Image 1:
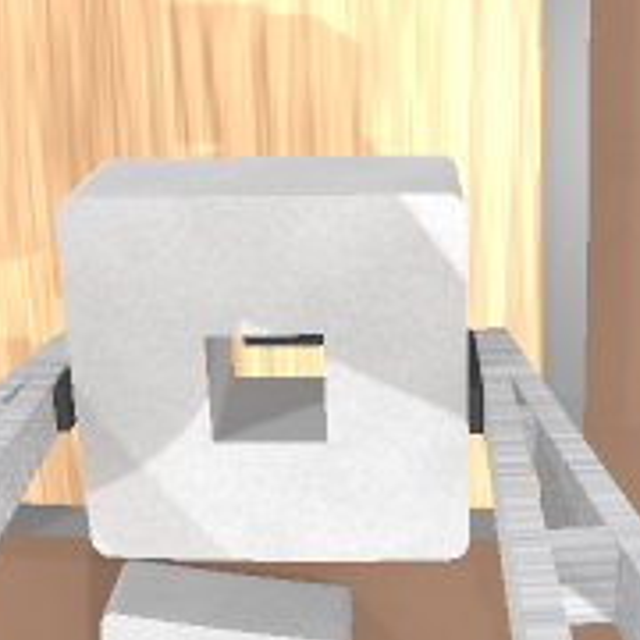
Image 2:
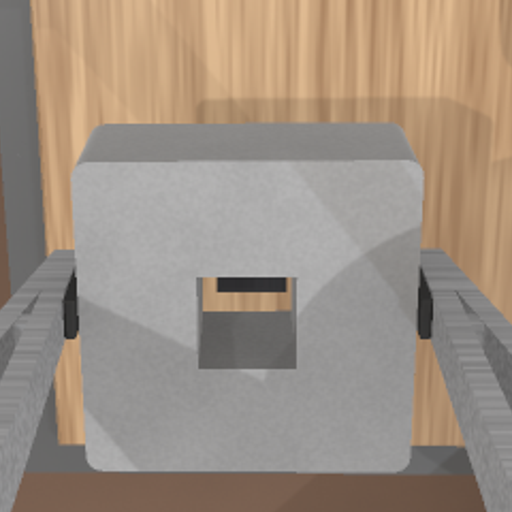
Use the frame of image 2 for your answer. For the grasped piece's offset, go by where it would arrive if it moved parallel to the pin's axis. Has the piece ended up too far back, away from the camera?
No
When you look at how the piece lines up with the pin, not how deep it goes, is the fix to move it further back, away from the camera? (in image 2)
Yes
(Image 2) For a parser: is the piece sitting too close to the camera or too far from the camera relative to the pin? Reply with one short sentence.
It is too close to the camera.
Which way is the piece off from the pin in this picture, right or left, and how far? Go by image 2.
Left, 1 mm
